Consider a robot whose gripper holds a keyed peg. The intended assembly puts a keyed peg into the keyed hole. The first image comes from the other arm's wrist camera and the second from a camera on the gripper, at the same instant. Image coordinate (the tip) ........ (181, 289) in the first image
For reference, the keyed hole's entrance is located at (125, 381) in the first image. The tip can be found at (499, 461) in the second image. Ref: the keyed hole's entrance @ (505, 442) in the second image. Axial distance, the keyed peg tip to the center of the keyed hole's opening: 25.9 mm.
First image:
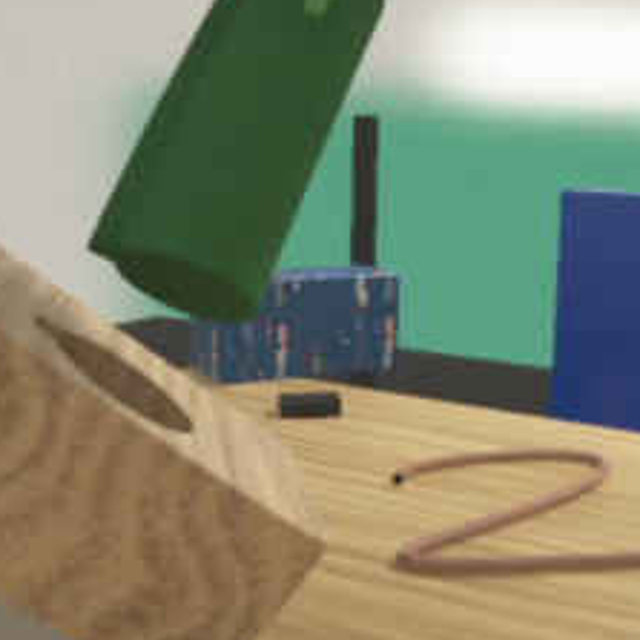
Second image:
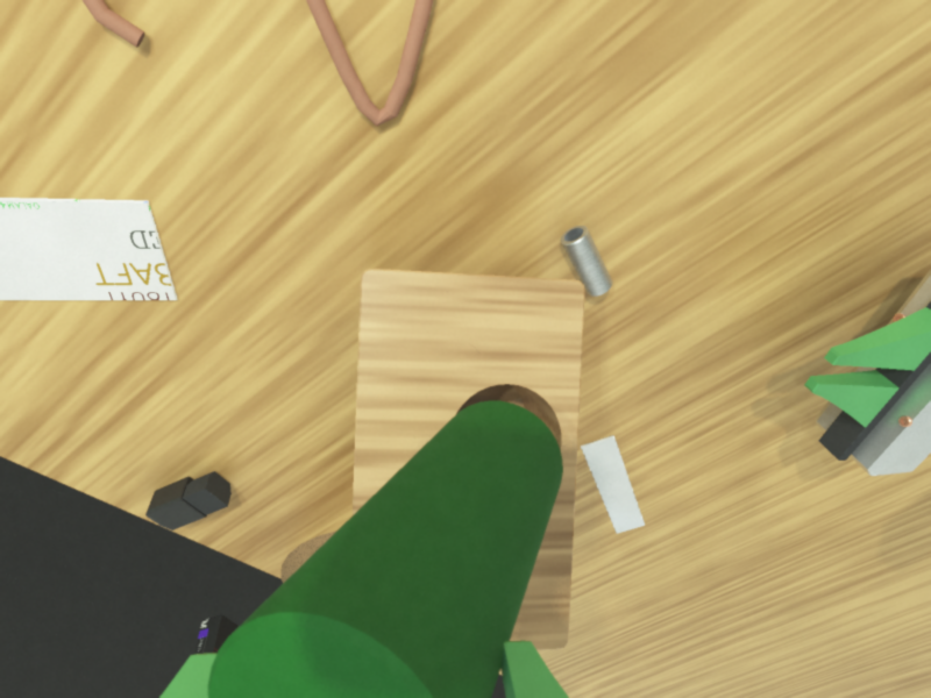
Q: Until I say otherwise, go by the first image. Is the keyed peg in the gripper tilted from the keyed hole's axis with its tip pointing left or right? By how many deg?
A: right, 12 degrees
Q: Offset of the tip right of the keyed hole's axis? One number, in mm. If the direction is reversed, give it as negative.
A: -1.7
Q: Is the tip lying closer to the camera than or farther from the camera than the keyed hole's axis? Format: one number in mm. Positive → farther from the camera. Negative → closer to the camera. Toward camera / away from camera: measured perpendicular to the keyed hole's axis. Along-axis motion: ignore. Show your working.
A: The first image: tip at (181, 289), keyed hole at (125, 381)
The second image: tip at (499, 461), keyed hole at (505, 442)
Let g be the gap along the axis, d the offset away from the first image's camera, and s the offset to the right in the first image
s ≈ -1.7 mm
In the first image it looks 26.9 mm out along the axis: 0.97 g + 0.22 d = 26.9
In the second image it looks 2.5 mm out along the axis: 0.29 g - 0.78 d - 0.55 s = 2.5
Solving: g = 26.0 mm, d = 7.7 mm
Answer: 7.7
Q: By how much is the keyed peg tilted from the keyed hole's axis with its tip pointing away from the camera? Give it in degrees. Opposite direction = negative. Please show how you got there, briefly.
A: If it were straight, the keyed peg would be seen about 84° from end-on
It's seen about 108° from end-on
Its tail end leans 108 - 84 = 24° farther from the camera, so its tip points closer to the camera
Answer: -24
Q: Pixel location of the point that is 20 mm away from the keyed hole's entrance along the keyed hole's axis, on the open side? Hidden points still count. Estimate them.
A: (171, 315)
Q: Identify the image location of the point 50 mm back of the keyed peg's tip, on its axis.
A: (252, 129)
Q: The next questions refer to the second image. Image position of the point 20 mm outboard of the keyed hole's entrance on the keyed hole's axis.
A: (518, 453)
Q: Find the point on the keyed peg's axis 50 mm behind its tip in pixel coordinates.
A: (449, 541)
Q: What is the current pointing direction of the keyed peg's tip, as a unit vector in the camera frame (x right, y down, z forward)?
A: [0.29, -0.19, 0.94]
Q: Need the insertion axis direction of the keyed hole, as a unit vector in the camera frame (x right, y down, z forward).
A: [-0.15, -0.04, 0.99]
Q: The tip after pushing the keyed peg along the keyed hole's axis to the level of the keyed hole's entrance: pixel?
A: (484, 444)
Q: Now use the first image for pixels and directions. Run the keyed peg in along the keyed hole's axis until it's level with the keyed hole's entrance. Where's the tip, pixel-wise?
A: (123, 371)
